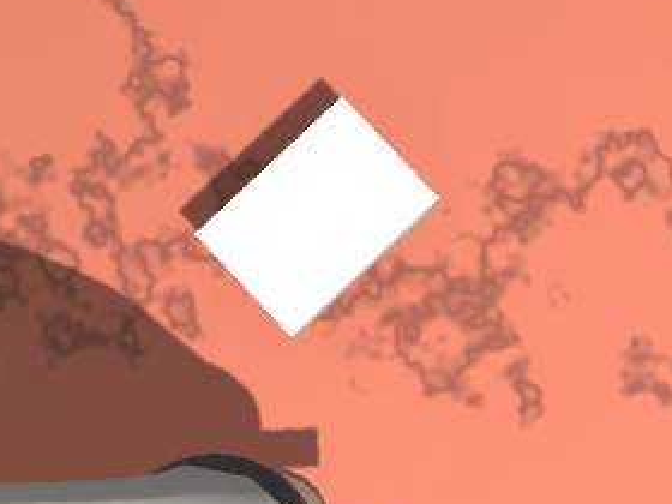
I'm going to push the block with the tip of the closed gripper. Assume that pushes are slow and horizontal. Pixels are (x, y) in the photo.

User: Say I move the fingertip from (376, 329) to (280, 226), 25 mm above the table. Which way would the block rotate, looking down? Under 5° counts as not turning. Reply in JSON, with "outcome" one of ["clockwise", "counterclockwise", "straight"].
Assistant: {"outcome": "clockwise"}
